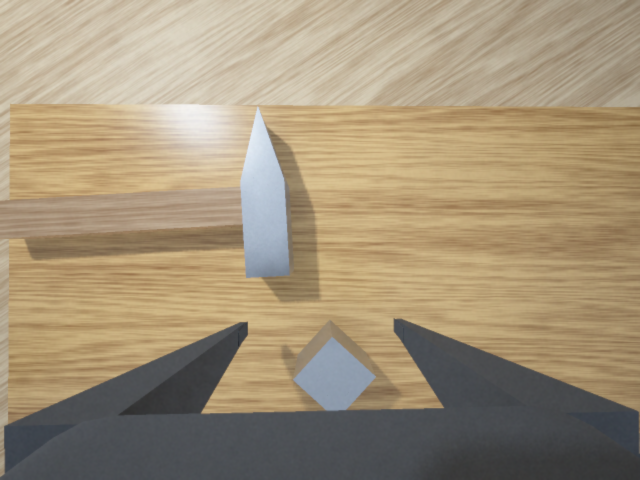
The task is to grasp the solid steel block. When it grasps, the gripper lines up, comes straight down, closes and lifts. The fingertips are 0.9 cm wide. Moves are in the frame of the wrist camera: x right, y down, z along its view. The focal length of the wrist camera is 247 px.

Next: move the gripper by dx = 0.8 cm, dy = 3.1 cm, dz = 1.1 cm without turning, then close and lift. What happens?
It's held firmly, and lifts cleanly.
